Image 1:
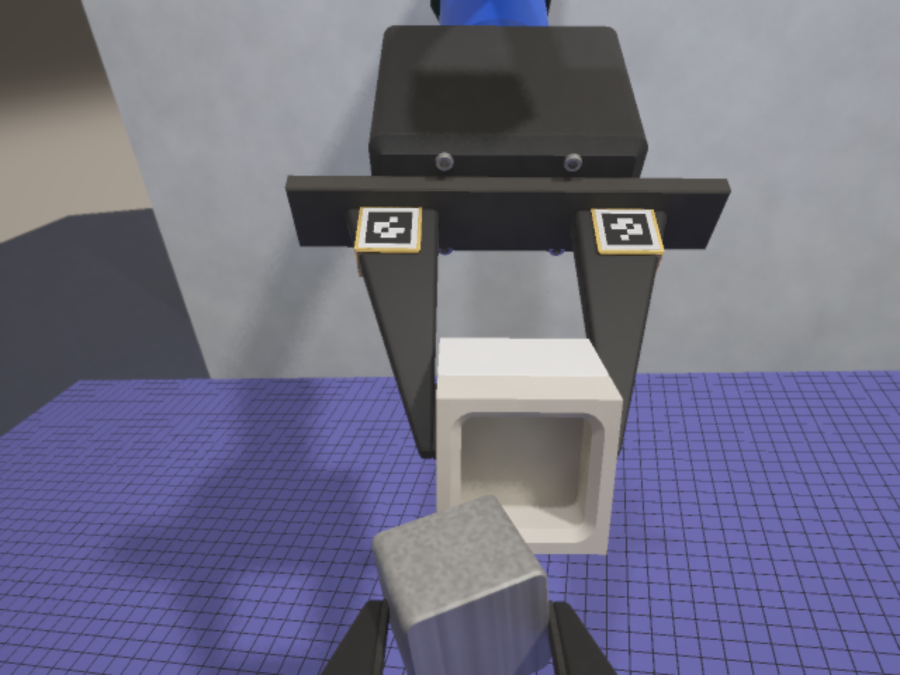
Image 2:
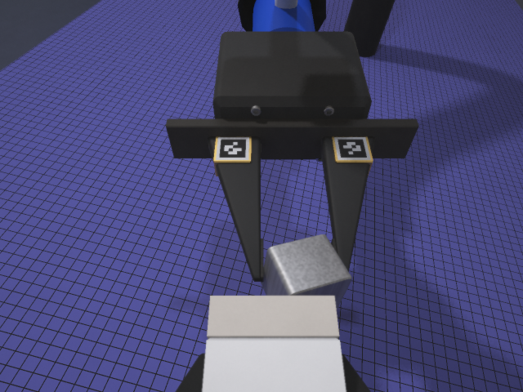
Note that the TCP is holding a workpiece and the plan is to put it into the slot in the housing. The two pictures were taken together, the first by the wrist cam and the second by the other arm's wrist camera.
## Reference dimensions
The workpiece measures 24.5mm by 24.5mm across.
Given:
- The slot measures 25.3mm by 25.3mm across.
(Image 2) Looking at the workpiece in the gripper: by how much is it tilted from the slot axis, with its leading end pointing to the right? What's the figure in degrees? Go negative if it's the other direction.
21
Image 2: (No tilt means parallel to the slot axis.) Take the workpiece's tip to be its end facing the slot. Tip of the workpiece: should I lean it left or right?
Left.
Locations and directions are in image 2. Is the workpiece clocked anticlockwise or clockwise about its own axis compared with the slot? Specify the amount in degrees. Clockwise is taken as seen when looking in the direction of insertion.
anticlockwise, 8°
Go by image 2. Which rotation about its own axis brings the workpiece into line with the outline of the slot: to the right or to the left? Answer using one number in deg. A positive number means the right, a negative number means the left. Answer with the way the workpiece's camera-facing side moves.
-8
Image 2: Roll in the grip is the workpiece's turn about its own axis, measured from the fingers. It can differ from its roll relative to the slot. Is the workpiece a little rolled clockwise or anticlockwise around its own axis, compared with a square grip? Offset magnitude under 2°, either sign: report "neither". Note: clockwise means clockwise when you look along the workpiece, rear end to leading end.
anticlockwise
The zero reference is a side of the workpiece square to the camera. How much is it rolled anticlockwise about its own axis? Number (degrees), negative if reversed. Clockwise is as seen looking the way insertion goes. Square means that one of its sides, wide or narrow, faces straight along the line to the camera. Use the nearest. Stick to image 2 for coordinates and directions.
25
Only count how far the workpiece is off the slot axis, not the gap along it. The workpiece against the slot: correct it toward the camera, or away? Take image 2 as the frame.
toward the camera
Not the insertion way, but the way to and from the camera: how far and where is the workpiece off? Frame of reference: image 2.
13.5 mm too far from the camera
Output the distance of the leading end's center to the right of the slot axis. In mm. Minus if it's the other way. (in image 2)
15.1
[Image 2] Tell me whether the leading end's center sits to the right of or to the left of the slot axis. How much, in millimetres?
right, 15.1 mm
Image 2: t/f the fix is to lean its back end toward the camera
true
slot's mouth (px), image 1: (525, 479)
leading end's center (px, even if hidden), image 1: (441, 559)
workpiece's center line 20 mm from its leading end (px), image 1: (483, 645)
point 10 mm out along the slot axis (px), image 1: (531, 510)
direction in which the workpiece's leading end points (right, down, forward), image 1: [-0.35, -0.42, 0.84]
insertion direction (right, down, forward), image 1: [0.01, -0.34, 0.94]
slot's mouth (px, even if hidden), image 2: (271, 316)
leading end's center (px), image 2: (315, 304)
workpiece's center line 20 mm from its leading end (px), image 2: (292, 259)
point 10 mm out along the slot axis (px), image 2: (270, 286)
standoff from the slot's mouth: 8.6 mm
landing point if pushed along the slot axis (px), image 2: (317, 328)
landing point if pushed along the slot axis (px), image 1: (442, 531)
